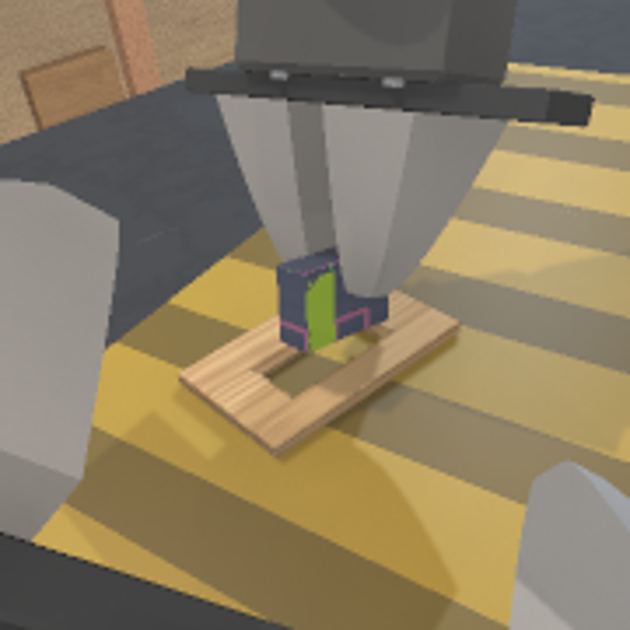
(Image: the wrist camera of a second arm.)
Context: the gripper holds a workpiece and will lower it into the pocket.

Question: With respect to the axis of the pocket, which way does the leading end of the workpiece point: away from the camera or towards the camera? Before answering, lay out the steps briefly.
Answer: If it were straight, the workpiece would be seen about 53° from end-on
It's seen about 67° from end-on
Its back end leans 67 - 53 = 14° away from the camera, so its leading end points towards the camera
=> towards

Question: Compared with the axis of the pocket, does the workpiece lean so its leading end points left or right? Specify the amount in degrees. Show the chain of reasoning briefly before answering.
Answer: Leading end at [335, 331]
20 mm back along its center line: [334, 256]
If it were straight, that would be at [328, 265]
The difference has a component of 7.0 px right
At about 4.08 px/mm, that's 7.0 / 4.08 = 1.7 mm
Its back end leans asin(1.7 / 20) = 5° that way, so its leading end points left
=> left, 5 deg

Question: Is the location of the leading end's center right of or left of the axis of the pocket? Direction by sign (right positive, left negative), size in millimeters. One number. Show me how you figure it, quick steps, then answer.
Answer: Leading end at [335, 331], pocket at [322, 350]
Gap along the axis ≈ 6.8 mm
Pushed straight in, it lands at [338, 351]
Its miss has a component of 14.9 px right
Scale that way ≈ 3.74 px/mm
Offset = 14.9 / 3.74 = 4.0 mm
=> 4.0

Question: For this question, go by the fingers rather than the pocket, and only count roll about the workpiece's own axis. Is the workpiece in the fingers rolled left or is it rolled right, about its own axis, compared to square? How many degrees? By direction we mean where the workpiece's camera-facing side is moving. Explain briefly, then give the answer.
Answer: Across its leading end, its midline runs from [294, 348] to [374, 315]
Square in the fingers, that would run from [296, 349] to [371, 314]
So it's rolled about 3° left
=> left, 3 deg

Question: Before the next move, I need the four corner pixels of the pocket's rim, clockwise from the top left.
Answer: [259, 369], [349, 312], [384, 332], [293, 392]

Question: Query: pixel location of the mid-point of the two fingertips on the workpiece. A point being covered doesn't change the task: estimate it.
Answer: [339, 287]
